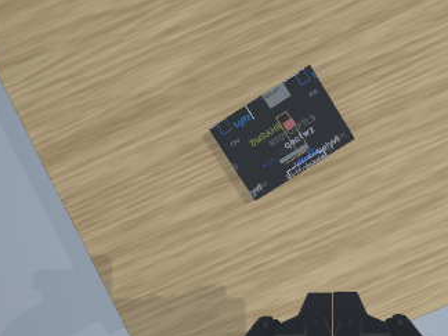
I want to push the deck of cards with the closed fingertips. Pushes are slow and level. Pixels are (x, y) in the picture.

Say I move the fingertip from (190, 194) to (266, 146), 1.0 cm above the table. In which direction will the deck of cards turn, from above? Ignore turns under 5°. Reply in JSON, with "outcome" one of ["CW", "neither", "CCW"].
{"outcome": "neither"}
